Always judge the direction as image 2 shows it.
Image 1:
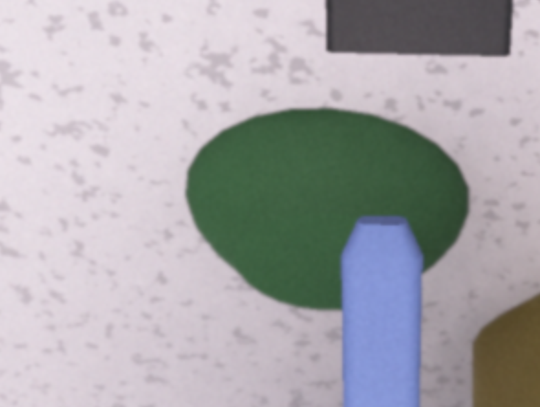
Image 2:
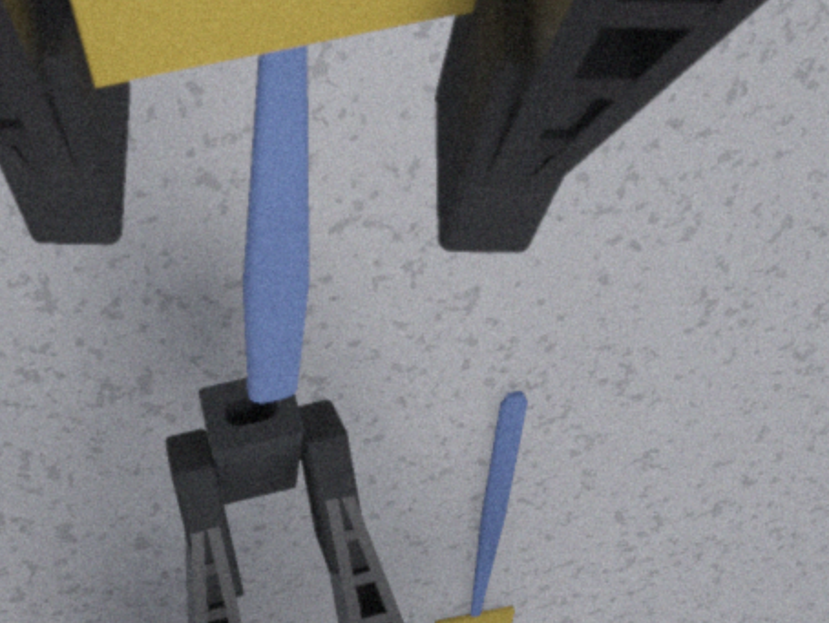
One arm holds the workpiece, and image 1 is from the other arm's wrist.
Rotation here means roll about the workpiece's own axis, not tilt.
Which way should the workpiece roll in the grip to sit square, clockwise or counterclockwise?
Clockwise
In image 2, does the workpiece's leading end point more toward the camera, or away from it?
Away
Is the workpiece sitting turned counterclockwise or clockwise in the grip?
Counterclockwise
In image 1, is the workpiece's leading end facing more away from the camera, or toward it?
Toward
